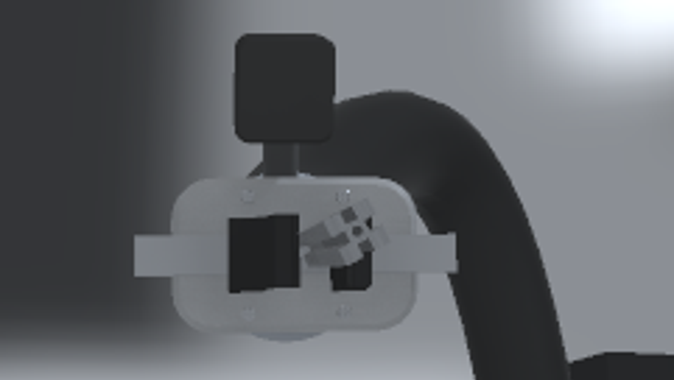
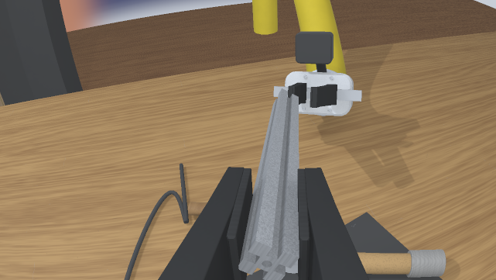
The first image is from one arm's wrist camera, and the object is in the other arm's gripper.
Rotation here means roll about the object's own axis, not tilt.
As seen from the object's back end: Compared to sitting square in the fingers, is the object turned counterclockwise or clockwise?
clockwise
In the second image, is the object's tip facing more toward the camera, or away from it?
away
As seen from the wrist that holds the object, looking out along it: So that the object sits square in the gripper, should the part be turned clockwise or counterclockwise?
counterclockwise
